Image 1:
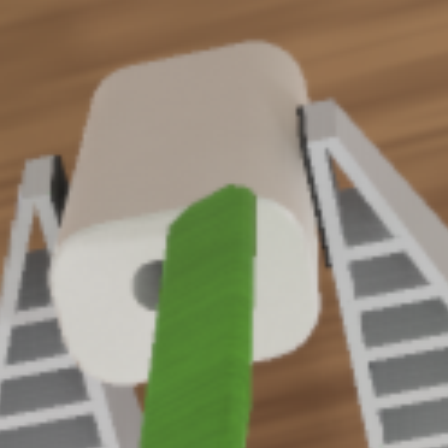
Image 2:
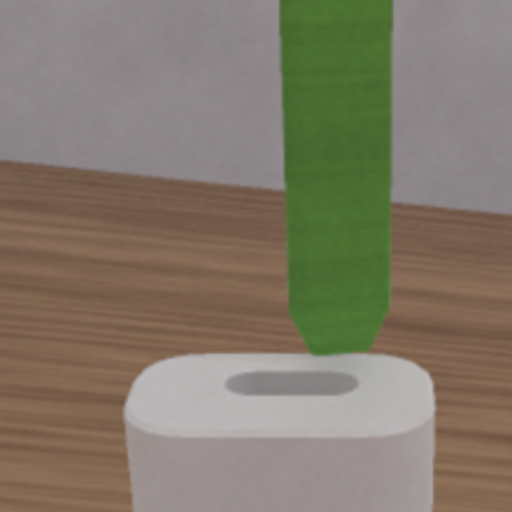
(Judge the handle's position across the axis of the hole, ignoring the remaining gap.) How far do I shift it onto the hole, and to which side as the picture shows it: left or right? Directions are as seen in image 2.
4 mm to the left
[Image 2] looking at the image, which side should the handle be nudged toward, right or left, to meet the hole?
left
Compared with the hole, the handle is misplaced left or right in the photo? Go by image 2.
Right
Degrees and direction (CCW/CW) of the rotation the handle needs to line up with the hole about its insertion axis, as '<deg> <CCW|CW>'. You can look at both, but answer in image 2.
18 CW
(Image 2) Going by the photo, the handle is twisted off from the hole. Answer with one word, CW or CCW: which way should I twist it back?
CW
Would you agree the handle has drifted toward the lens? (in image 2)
No
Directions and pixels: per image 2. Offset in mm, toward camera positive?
-7 mm
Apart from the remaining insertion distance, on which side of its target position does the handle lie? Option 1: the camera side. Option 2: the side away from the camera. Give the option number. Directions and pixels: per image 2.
2
